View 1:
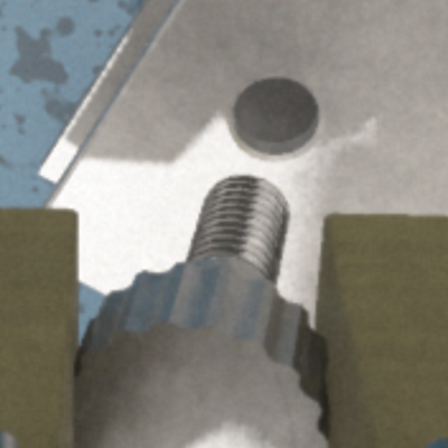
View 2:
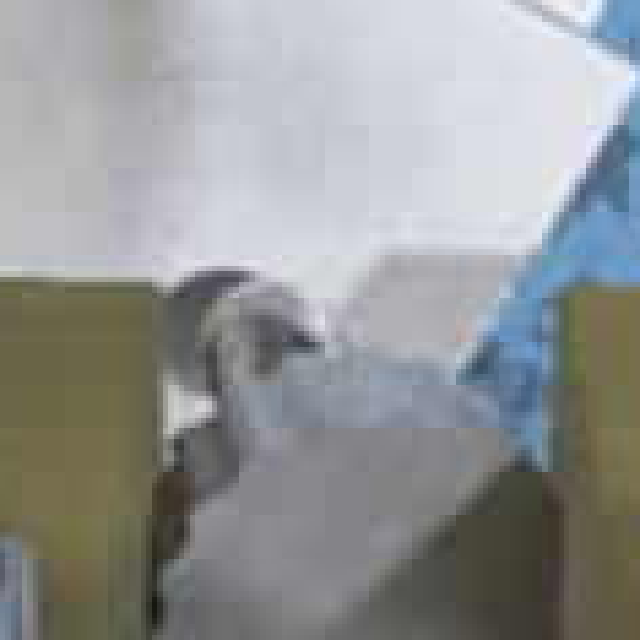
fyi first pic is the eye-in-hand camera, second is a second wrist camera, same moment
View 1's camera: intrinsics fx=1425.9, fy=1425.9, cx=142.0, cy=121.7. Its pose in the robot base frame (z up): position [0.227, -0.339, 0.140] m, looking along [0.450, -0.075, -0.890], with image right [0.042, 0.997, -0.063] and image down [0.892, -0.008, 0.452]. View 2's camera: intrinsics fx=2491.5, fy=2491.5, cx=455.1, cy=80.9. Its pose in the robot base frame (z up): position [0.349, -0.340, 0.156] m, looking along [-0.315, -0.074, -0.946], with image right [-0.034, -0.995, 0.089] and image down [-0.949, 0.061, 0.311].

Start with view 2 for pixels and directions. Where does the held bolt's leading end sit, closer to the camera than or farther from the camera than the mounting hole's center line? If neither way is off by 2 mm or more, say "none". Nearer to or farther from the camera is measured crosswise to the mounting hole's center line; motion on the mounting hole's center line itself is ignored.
closer
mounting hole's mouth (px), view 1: [275, 119]
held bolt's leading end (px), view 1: [246, 210]
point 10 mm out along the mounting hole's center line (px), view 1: [278, 170]
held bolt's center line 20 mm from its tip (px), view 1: [213, 342]
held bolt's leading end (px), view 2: [268, 342]
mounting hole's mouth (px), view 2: [221, 338]
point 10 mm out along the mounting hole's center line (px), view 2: [221, 411]
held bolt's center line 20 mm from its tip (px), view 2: [329, 504]
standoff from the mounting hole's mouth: 1.00 cm
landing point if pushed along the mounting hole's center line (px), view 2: [265, 272]
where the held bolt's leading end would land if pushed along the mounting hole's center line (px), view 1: [246, 157]
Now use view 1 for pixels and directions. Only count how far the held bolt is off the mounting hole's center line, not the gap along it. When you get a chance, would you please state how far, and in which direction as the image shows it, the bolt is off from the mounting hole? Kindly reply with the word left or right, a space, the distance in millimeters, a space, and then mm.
left 2.9 mm
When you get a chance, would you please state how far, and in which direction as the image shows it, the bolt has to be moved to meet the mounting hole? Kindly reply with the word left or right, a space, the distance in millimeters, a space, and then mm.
right 2.9 mm
